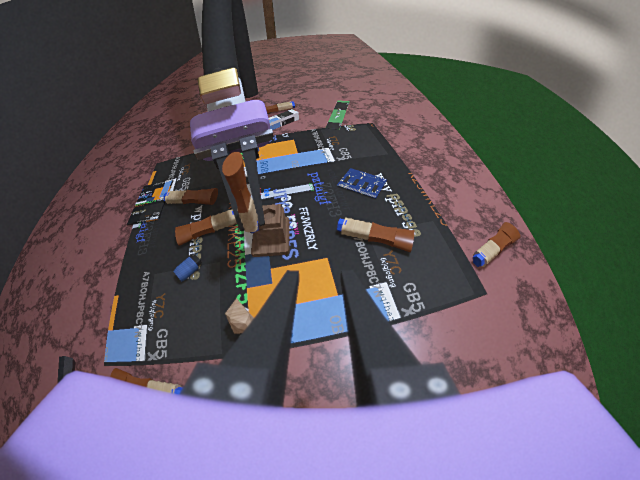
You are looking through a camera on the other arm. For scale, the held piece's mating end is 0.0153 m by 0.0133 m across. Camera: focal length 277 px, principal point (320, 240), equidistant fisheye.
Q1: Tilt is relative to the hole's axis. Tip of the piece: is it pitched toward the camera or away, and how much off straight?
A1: Away, 5°

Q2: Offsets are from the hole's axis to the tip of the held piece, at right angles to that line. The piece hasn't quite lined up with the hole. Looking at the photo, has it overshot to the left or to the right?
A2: It has overshot to the left.

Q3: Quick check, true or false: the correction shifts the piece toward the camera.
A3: False
